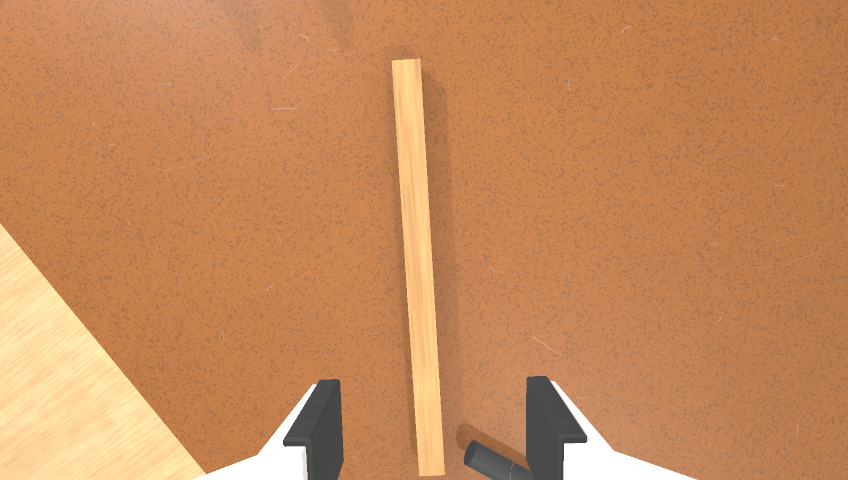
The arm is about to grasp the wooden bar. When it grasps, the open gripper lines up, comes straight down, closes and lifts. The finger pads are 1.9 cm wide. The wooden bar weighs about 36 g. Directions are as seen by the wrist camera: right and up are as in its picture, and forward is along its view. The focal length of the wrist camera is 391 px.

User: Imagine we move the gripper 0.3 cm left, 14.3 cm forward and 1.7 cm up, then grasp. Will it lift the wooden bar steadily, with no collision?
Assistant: No

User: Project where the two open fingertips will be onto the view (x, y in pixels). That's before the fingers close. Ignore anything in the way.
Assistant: (386, 284) and (459, 283)

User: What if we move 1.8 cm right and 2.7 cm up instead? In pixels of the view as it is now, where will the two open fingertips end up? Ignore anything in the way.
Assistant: (415, 309) and (598, 305)

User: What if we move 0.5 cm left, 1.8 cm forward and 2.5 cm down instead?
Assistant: (337, 475) and (491, 473)
